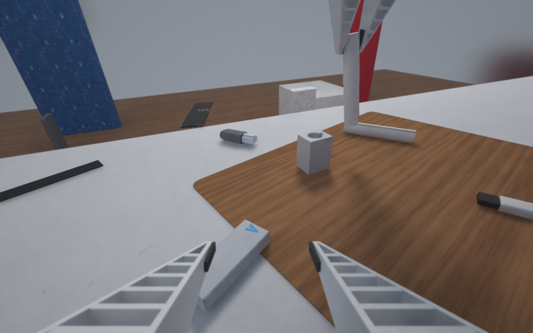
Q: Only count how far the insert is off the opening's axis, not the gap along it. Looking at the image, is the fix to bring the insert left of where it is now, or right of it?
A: The fix is to bring it left.
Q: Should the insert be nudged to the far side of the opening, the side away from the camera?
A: No
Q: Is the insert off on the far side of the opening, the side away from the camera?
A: Yes
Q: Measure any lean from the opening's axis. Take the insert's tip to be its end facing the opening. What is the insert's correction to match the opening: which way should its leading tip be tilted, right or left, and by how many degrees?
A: Left, 8 degrees
